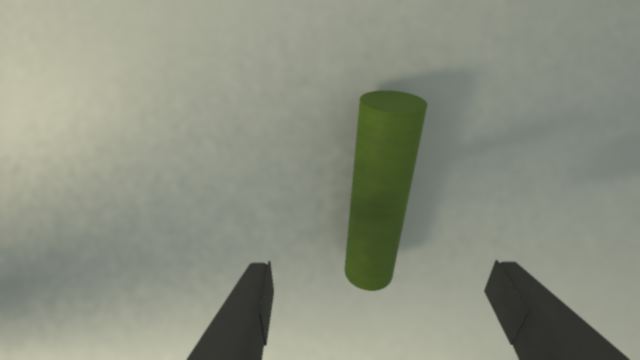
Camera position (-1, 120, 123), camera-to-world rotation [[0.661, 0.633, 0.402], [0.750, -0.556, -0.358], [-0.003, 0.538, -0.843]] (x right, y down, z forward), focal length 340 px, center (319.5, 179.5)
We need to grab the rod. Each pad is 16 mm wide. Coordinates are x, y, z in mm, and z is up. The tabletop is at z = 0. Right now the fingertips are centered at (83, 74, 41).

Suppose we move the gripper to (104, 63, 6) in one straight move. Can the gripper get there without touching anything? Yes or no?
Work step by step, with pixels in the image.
Path of the gripper's tip: (380, 276) to (377, 254)
Height above the table: 41 mm to 6 mm
Nothing is in the way.
Answer: Yes

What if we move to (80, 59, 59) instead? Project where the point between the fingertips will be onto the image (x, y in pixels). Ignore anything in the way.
(345, 338)

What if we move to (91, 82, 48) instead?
(418, 294)

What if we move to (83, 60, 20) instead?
(345, 253)

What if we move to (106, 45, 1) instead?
(350, 265)
